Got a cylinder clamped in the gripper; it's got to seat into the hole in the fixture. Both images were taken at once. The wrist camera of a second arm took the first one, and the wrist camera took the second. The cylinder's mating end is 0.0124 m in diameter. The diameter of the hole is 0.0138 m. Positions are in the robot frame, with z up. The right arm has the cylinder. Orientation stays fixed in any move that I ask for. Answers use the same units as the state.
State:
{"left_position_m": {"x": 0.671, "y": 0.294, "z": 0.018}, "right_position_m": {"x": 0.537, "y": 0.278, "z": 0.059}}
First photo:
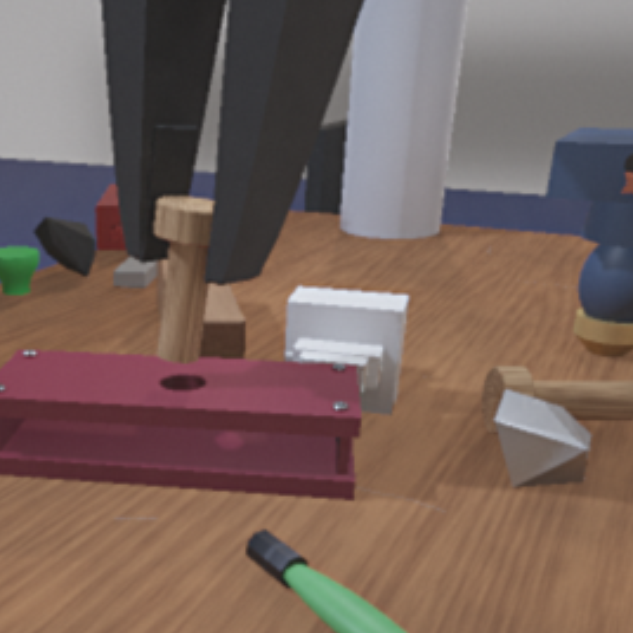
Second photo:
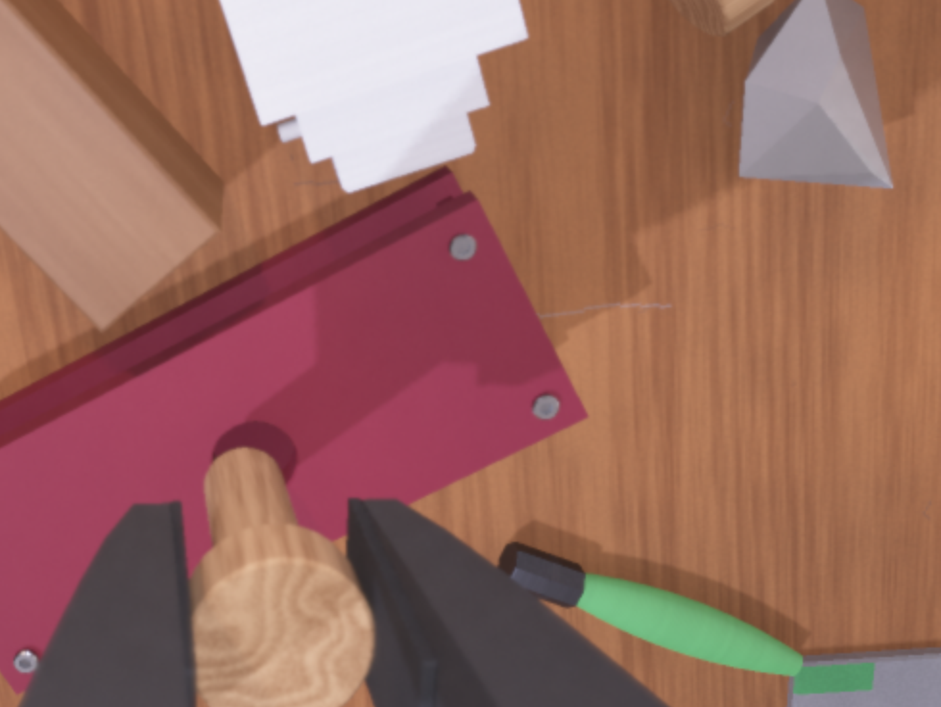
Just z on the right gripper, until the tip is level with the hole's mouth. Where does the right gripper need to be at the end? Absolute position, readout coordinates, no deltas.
{"x": 0.537, "y": 0.278, "z": 0.051}

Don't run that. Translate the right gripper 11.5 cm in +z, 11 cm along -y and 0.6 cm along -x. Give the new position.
{"x": 0.531, "y": 0.168, "z": 0.174}
